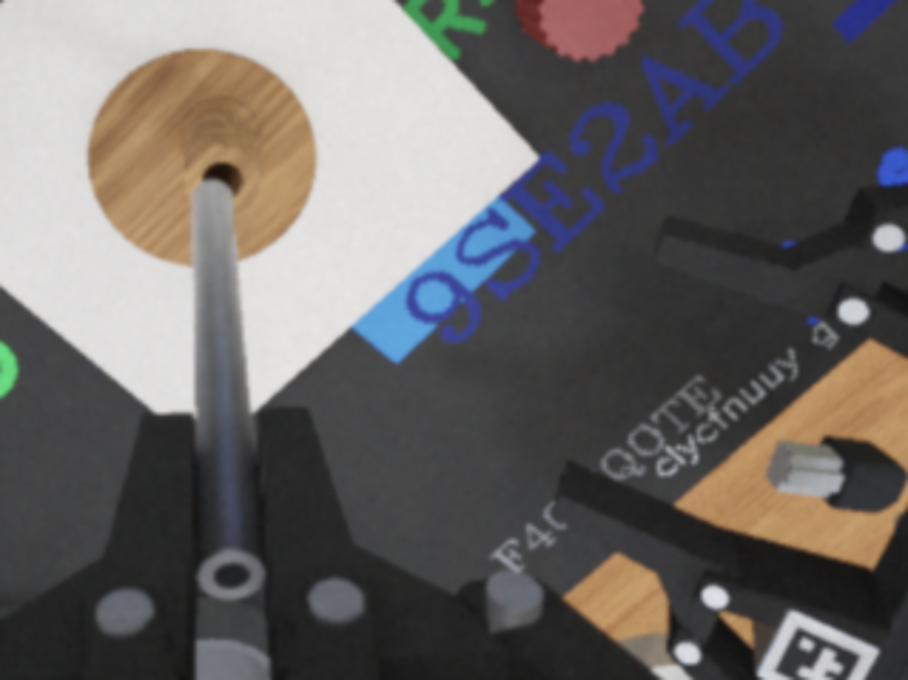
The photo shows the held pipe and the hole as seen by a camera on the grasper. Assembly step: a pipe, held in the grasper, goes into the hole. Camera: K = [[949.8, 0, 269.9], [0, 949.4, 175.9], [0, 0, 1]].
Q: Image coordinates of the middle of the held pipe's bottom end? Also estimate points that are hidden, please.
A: (212, 198)

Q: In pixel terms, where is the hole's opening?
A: (222, 181)

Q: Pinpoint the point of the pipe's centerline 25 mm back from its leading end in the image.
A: (215, 271)

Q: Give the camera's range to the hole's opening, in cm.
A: 18.6 cm

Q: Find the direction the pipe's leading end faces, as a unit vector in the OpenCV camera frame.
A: [-0.08, -0.45, 0.89]

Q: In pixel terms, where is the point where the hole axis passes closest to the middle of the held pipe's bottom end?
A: (223, 203)

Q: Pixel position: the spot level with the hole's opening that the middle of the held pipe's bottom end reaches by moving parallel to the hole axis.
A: (211, 176)

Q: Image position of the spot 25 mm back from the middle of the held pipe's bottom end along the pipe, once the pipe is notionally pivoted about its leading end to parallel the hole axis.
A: (212, 252)

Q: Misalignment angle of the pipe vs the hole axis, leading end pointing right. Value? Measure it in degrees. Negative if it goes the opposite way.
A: -1

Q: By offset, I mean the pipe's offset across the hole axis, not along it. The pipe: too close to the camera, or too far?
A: Too close

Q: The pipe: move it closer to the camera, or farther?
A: Farther

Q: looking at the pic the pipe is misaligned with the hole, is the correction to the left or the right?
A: to the right

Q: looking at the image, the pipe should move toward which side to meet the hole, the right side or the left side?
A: the right side

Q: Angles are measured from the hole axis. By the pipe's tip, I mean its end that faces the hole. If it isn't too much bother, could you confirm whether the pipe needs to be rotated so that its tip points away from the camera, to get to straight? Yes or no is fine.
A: Yes
